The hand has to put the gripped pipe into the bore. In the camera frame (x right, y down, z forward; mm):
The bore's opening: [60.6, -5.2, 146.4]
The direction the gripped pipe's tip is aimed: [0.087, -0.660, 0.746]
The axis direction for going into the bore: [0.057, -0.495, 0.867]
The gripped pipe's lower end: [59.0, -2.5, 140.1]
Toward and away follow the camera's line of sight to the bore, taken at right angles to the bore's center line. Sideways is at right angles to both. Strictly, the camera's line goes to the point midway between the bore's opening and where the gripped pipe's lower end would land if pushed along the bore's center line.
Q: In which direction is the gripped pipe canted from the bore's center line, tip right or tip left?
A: right
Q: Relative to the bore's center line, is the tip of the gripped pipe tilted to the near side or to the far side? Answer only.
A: near side
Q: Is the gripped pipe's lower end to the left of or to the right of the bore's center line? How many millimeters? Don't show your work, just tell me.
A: 0.5 mm left
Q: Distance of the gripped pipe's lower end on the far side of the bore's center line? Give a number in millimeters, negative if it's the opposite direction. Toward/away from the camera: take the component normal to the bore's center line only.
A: -1.4
